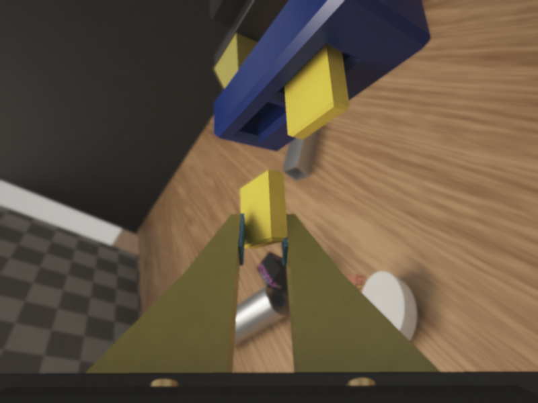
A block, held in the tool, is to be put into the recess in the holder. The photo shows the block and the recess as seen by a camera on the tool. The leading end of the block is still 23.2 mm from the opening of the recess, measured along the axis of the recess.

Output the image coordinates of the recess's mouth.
(263, 124)

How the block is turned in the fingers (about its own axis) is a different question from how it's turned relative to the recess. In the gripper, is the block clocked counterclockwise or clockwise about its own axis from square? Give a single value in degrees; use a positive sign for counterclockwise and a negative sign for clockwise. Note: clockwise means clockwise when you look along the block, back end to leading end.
-30

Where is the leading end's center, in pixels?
(260, 179)

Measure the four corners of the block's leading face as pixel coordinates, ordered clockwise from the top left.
(243, 186), (268, 169), (279, 171), (253, 187)

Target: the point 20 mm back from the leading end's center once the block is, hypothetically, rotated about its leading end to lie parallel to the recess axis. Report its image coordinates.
(262, 234)

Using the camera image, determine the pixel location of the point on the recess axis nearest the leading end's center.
(265, 181)

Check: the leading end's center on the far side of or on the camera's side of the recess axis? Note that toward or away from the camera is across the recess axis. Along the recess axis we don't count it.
camera's side

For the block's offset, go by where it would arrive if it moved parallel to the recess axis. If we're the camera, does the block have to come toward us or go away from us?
away from us

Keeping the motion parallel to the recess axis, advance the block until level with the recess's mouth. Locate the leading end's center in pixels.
(258, 121)

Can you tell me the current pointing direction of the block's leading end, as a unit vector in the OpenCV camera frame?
[-0.04, -0.96, 0.28]

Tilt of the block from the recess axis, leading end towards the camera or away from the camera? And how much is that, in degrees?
0 degrees

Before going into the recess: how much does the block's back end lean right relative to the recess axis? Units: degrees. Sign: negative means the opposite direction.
0

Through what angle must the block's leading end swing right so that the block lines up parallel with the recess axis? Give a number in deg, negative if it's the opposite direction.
0
